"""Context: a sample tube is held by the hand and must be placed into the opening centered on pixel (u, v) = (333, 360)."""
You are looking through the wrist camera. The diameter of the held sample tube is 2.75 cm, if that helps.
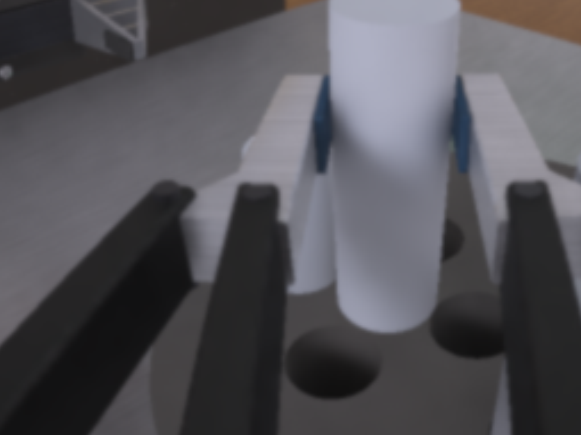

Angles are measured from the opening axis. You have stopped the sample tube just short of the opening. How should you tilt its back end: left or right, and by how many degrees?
Left, 2°

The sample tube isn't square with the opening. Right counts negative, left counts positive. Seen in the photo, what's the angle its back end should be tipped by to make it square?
2°

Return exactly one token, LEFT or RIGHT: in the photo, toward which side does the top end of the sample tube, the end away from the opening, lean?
RIGHT

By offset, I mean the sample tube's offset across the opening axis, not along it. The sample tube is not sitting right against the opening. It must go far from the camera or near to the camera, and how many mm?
Near to the camera, by 6.1 mm.

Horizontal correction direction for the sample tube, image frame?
left

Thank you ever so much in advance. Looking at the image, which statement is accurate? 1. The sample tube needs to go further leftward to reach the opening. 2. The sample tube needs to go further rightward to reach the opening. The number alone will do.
1

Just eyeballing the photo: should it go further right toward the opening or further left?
It should go further left.
